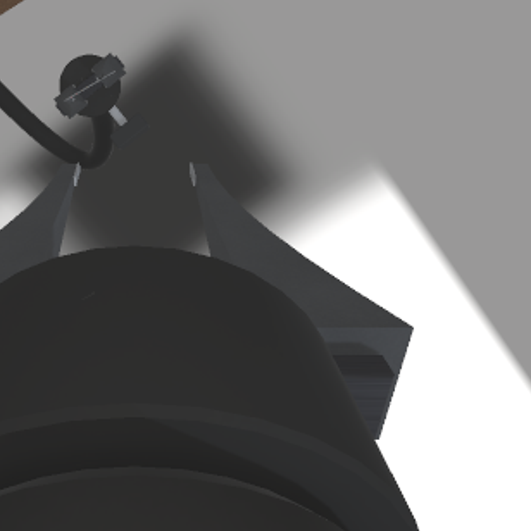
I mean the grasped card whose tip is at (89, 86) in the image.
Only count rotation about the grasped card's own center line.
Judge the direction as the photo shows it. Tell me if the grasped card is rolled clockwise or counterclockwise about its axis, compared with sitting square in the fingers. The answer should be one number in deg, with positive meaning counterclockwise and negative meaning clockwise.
-9
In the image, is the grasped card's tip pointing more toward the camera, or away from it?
toward
